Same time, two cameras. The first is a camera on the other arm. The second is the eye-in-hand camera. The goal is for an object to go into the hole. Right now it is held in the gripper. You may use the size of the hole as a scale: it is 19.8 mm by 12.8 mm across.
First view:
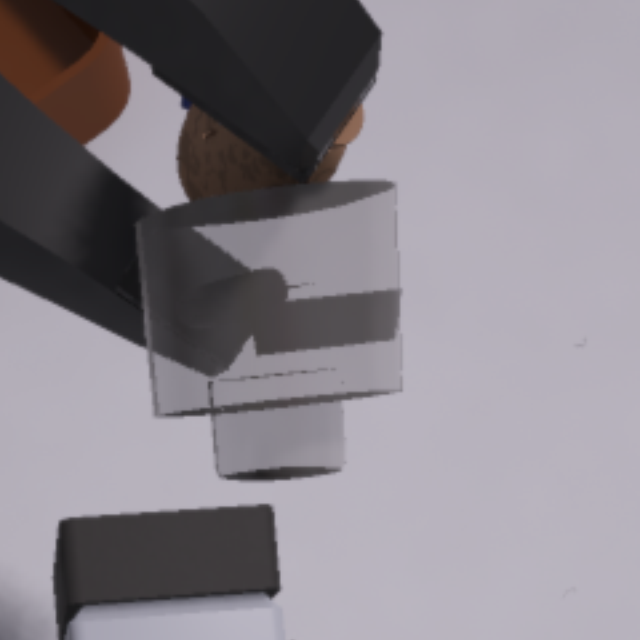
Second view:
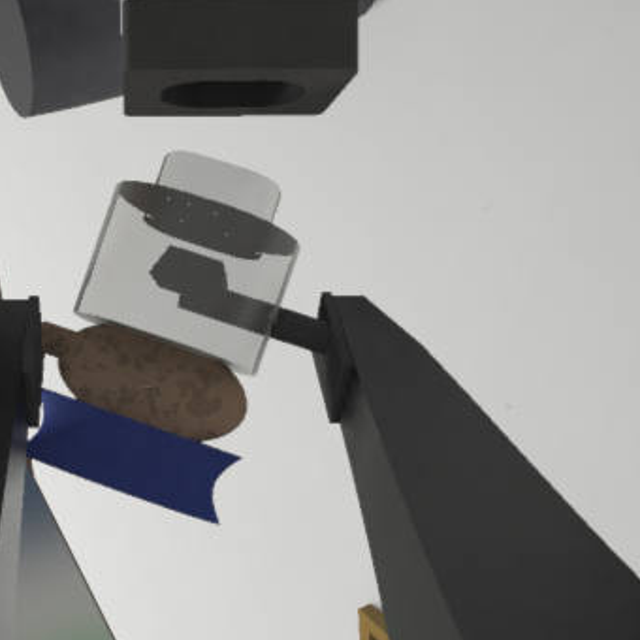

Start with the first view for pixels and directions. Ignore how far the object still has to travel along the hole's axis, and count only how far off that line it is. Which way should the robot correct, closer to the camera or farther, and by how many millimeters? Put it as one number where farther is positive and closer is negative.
-3.3 mm
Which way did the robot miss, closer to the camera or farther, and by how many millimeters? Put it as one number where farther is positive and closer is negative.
+3.3 mm
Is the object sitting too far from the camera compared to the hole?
Yes
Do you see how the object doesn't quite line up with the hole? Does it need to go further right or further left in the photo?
It needs to go further left.
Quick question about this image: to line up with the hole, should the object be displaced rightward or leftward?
It should be displaced leftward.
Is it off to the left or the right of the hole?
right
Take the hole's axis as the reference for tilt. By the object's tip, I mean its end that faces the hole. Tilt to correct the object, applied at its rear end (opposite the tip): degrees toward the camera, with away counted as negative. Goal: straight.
-20°
